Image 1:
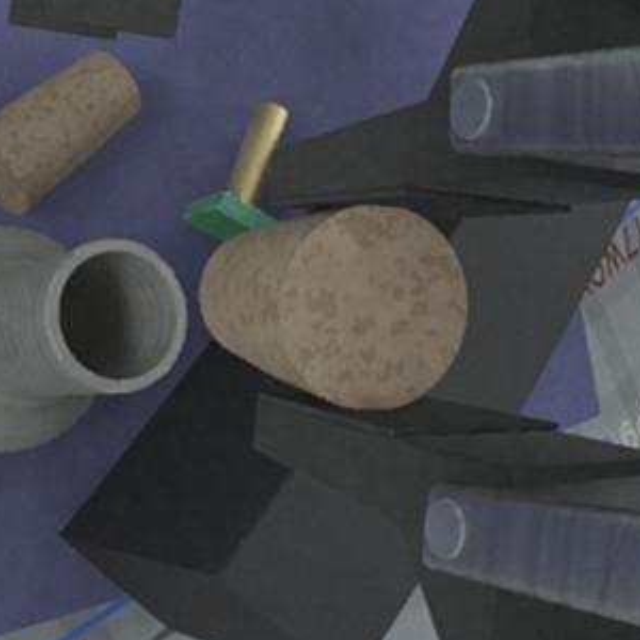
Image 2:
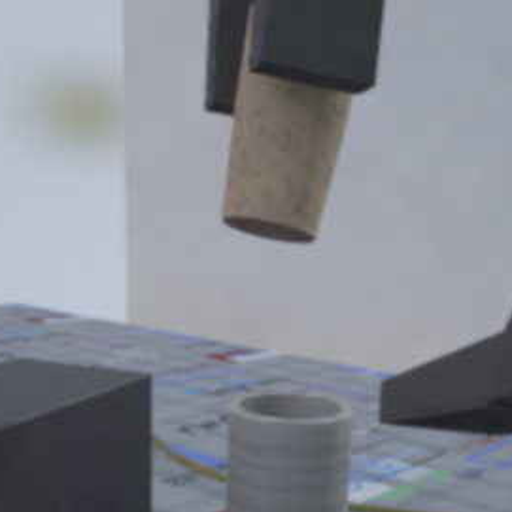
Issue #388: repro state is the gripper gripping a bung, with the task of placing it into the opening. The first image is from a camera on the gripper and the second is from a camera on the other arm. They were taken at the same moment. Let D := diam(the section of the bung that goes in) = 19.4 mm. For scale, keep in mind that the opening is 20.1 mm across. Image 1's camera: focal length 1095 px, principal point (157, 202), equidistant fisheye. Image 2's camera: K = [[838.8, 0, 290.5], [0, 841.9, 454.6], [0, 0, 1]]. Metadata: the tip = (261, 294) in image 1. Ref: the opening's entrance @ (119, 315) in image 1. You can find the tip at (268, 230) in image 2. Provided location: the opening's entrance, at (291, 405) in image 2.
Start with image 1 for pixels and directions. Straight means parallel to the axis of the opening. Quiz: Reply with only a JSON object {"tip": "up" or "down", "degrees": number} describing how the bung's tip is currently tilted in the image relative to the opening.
{"tip": "up", "degrees": 6}
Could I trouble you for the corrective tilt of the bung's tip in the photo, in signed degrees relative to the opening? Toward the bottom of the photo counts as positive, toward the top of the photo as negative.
+6°
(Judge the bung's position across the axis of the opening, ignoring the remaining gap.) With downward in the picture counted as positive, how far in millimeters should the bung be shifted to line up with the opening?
-1.1 mm
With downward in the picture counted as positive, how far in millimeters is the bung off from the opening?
+1.1 mm
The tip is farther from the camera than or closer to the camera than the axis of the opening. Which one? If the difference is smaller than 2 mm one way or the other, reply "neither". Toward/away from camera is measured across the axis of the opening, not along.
Farther
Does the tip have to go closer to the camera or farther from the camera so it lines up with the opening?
Closer
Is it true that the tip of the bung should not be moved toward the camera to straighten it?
No
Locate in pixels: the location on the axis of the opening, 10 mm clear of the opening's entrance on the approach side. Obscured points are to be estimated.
(147, 309)
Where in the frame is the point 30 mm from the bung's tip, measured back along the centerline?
(353, 305)
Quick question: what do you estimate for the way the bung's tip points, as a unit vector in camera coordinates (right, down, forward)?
[-0.23, 0.04, 0.97]
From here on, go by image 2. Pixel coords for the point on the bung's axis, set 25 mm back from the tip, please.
(296, 86)
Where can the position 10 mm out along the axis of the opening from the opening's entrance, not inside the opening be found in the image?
(293, 353)
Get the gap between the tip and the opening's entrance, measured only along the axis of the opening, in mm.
31.9 mm
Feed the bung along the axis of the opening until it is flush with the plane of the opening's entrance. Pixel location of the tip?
(262, 407)
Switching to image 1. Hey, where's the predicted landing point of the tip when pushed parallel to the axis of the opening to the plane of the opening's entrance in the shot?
(153, 315)
